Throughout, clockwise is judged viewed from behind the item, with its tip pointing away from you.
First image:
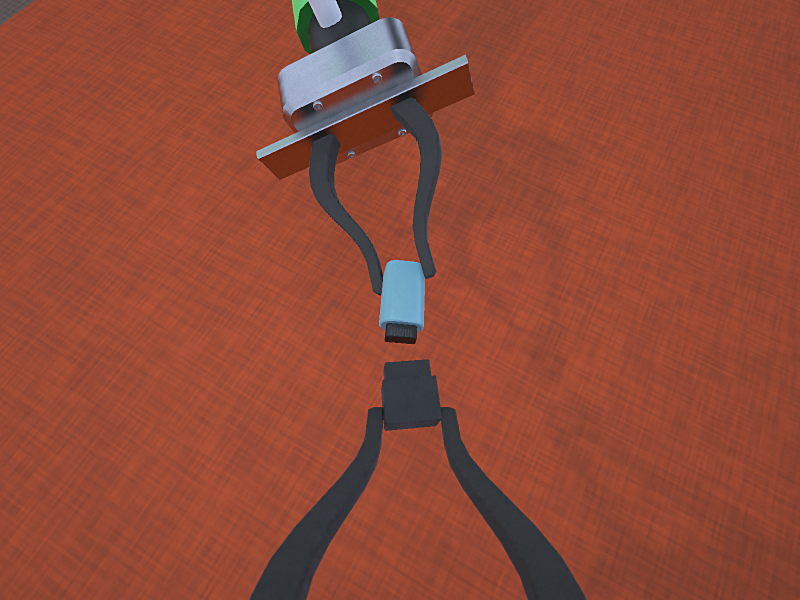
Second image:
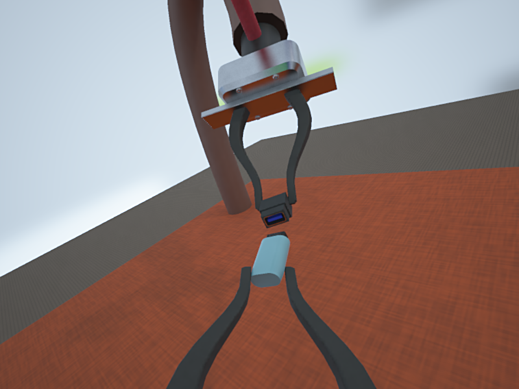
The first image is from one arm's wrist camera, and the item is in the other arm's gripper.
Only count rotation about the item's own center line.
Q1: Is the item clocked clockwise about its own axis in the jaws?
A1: no
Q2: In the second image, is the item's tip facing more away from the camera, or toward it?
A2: away
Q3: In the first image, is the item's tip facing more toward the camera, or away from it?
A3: toward
